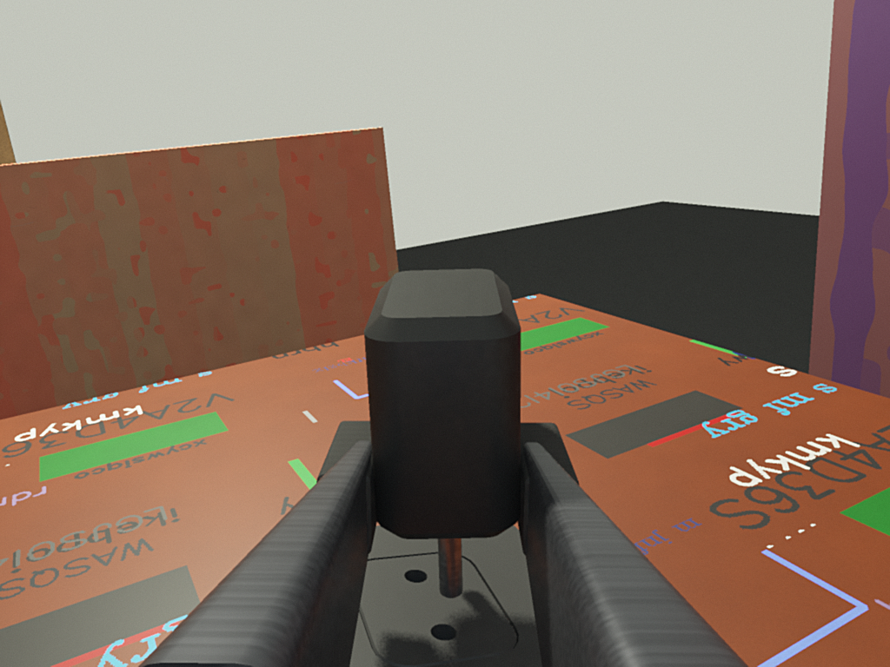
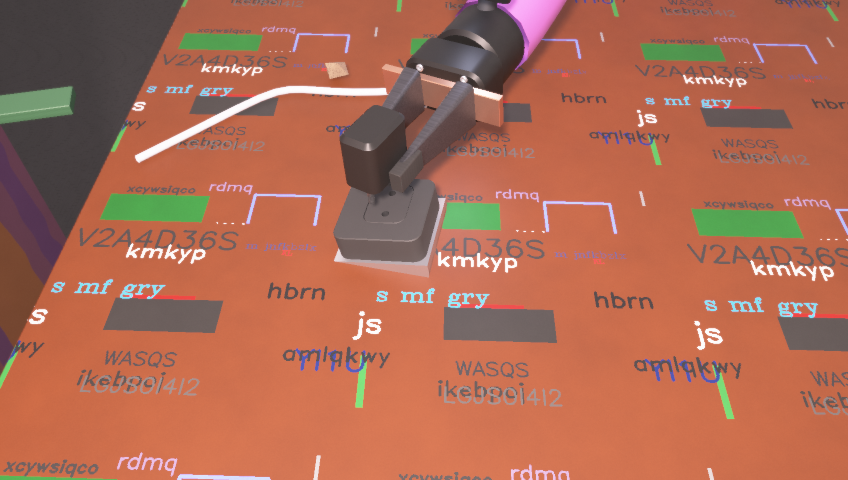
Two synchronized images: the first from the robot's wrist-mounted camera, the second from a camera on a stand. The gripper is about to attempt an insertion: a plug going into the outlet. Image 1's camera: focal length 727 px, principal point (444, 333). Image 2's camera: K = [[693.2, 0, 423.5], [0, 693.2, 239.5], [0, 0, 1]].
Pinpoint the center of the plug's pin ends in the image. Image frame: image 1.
(451, 562)
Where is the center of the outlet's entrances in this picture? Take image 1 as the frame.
(428, 602)
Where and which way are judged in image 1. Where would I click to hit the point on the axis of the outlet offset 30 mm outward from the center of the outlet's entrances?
(441, 465)
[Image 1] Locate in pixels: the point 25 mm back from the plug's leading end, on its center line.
(447, 449)
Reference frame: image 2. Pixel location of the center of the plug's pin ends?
(380, 193)
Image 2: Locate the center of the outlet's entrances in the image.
(388, 203)
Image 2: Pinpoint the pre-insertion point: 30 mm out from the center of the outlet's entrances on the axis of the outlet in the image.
(378, 169)
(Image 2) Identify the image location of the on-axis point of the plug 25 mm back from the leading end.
(376, 164)
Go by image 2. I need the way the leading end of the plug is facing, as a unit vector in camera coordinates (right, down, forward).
[0.04, 0.68, 0.73]
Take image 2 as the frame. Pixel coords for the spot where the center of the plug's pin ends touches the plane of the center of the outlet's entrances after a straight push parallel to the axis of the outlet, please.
(383, 203)
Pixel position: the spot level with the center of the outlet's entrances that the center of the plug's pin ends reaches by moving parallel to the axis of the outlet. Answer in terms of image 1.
(447, 600)
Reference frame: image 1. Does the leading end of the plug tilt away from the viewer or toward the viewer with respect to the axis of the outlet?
Away
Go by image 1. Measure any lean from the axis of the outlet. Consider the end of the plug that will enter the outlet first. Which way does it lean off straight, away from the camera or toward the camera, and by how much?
Away from the camera, 4°
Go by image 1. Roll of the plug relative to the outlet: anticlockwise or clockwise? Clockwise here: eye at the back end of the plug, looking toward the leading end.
Clockwise
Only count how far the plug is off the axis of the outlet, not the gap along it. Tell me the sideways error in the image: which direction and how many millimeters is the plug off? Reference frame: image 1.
Right, 3.7 mm
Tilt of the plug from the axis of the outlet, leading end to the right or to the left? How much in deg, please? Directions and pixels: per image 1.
7° right
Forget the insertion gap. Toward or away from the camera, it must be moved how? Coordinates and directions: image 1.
Toward the camera
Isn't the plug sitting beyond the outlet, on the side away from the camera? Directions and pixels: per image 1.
Yes
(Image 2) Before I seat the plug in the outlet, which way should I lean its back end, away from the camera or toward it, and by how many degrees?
Away from the camera, by 2 degrees.
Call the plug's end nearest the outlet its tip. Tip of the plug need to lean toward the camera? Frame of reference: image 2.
Yes
